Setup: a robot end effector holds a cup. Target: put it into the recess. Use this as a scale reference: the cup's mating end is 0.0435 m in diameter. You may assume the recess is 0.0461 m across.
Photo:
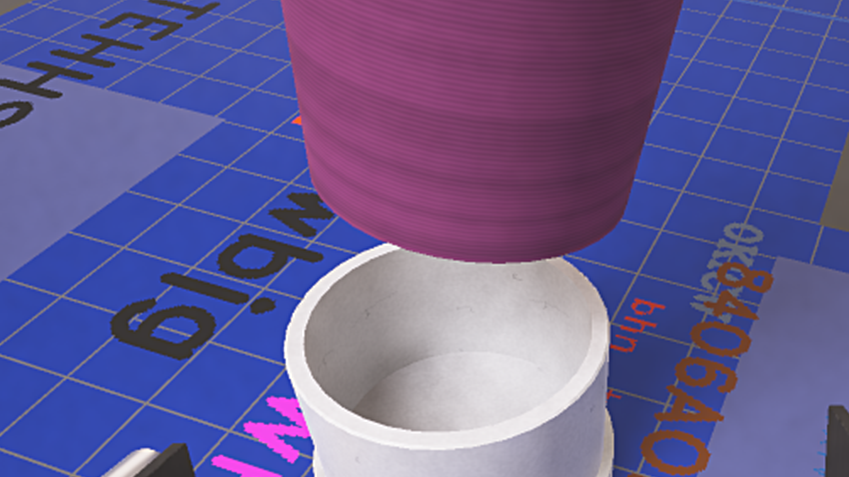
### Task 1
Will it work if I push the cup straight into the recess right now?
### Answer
No. Swing the cup's rear end 7.8 deg left and 2.2 deg closer to the camera, pivoting on its tip. Shift the cup 6.1 mm left and 0.9 mm closer to the camera. Then slide it straight in.
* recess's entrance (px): (451,325)
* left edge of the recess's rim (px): (303,338)
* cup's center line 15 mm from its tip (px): (480,64)
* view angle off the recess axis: 48.6 deg
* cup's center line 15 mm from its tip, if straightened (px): (464,66)
